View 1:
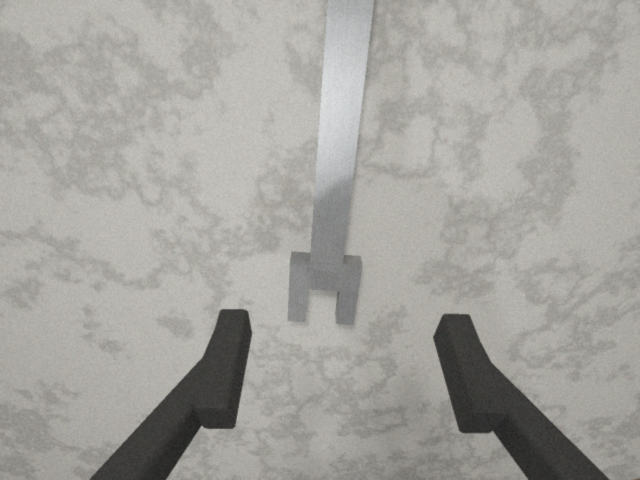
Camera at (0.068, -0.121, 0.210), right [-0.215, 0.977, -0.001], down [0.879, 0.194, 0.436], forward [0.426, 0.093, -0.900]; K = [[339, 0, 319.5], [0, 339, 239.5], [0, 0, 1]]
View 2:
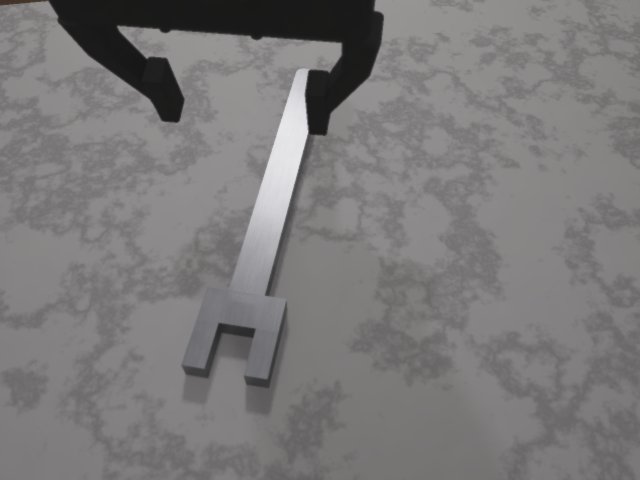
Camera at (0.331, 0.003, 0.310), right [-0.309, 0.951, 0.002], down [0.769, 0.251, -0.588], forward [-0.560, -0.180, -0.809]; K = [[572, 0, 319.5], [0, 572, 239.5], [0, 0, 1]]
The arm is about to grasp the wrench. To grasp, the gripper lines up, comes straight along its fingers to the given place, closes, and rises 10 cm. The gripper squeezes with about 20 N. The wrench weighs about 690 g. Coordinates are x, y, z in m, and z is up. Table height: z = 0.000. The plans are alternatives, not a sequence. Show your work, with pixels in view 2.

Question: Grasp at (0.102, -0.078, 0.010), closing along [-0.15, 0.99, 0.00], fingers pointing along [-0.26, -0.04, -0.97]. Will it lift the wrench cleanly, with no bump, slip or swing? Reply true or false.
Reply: Open fingertips: (264, 204) and (357, 216)
Their height above the table: 0.010 m
Way in: a finger hits the wrench at (260, 210).
Answer: false

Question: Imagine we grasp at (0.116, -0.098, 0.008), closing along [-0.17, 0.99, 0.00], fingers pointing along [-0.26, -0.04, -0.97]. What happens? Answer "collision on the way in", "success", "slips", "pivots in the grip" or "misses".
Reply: Open fingertips: (230, 214) and (322, 225)
Their height above the table: 0.008 m
Way in: clear.
The fingers overlap it by 0.006 m from their tips.
Width at the pads: 0.021 m
Once gripped, the pads press on it head-on.
Weight: about 690 g
Center of mass: (272, 210)
The pads can hold that.
Answer: success

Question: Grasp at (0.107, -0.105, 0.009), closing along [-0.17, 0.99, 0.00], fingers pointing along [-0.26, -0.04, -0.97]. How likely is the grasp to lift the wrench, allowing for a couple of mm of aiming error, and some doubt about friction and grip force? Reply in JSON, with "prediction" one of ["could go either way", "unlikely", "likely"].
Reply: Open fingertips: (225, 202) and (316, 212)
Their height above the table: 0.009 m
Way in: clear.
The fingers overlap it by 0.006 m from their tips.
Width at the pads: 0.021 m
Once gripped, the pads press on it head-on.
Weight: about 690 g
Center of mass: (272, 210)
The pads can hold that.
Answer: {"prediction": "likely"}
